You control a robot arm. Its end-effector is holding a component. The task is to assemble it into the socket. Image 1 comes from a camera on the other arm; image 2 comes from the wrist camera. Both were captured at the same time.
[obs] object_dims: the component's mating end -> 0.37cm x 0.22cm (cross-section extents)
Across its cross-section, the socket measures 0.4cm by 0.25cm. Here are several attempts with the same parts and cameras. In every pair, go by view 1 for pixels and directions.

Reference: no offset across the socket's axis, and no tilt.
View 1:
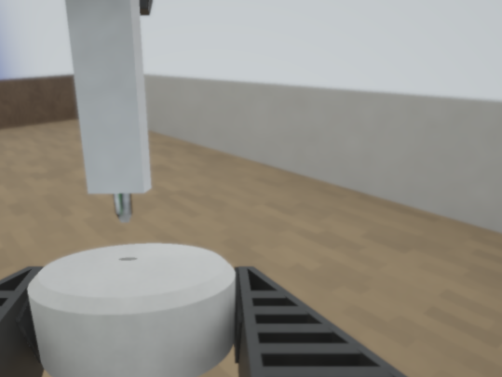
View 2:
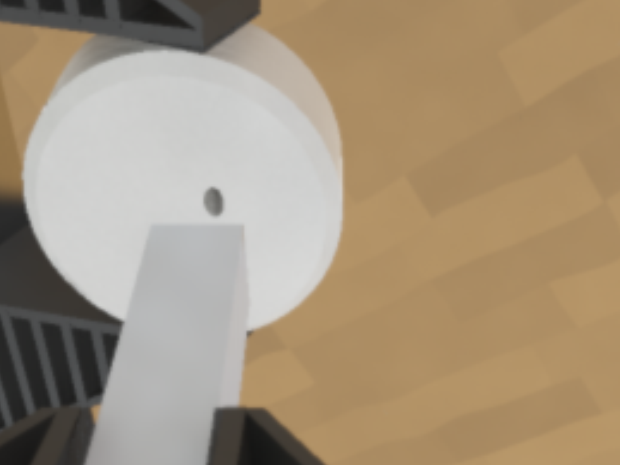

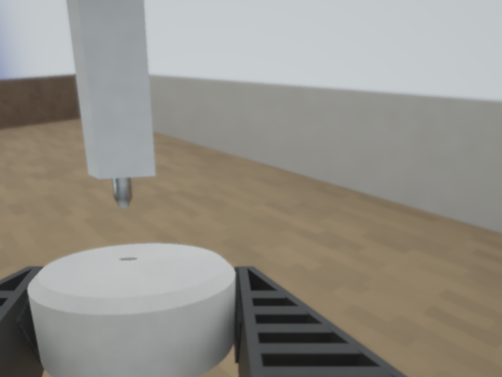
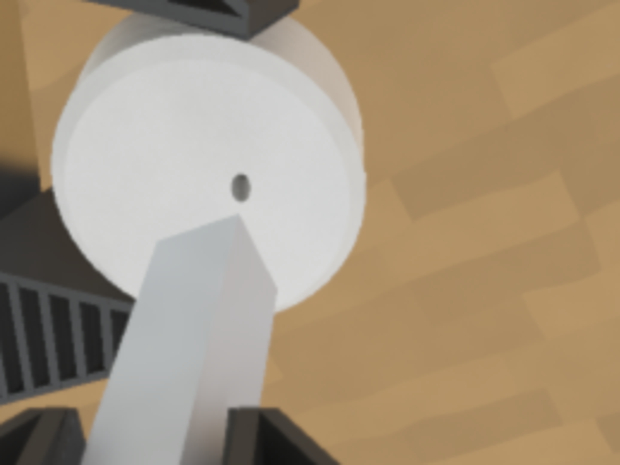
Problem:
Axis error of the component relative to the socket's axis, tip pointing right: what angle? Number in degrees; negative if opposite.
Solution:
0
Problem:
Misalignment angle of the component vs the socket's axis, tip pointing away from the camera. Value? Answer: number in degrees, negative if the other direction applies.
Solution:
3
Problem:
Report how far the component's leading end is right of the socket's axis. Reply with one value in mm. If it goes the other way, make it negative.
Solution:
0.2
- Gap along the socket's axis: 10.9 mm

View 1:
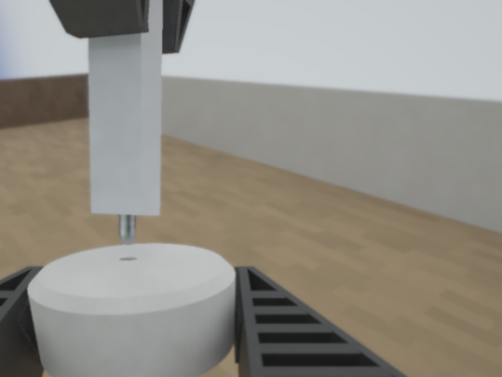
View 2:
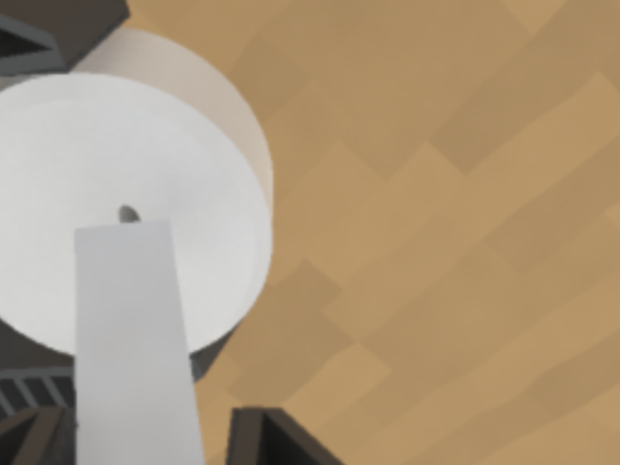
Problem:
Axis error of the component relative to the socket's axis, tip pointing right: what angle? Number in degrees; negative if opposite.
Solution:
-5
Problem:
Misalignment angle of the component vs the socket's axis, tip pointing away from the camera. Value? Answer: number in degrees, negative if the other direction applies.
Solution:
-8
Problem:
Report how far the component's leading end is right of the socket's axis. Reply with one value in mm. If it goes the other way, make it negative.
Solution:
0.1
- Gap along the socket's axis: 3.0 mm
